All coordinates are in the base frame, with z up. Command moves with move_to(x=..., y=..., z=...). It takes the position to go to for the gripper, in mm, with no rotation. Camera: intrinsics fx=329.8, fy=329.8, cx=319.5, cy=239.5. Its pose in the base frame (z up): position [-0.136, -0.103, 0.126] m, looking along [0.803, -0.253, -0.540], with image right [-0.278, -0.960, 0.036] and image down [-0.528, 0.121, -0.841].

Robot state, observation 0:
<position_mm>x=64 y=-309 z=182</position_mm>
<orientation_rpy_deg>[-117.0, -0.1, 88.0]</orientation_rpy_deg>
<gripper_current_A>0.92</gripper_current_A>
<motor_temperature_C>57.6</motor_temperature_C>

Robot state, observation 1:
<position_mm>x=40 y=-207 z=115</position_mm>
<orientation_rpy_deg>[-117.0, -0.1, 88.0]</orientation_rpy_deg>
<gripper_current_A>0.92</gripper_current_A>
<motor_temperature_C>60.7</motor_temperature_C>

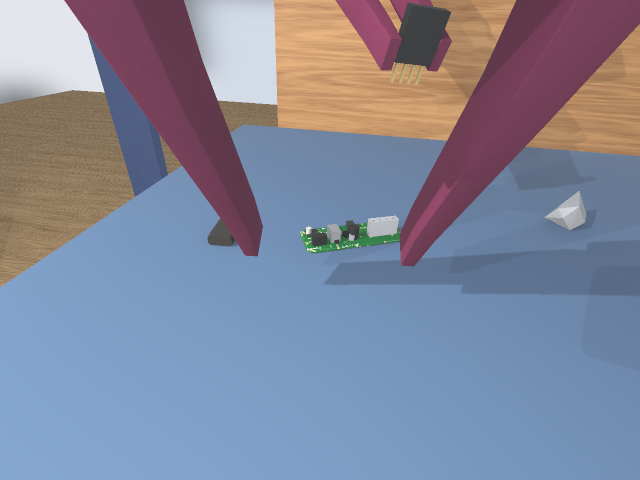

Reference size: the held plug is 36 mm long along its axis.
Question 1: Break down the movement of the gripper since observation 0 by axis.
x=-24 y=102 z=-67
